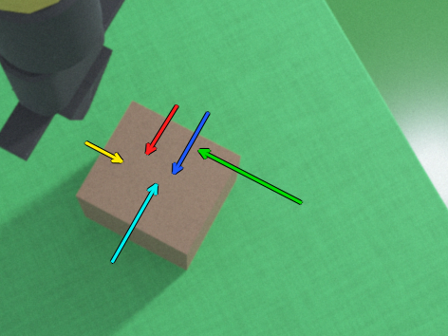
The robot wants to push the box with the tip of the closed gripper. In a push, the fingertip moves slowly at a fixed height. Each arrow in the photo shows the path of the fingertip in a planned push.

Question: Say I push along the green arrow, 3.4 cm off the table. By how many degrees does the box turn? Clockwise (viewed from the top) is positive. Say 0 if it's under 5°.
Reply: -26
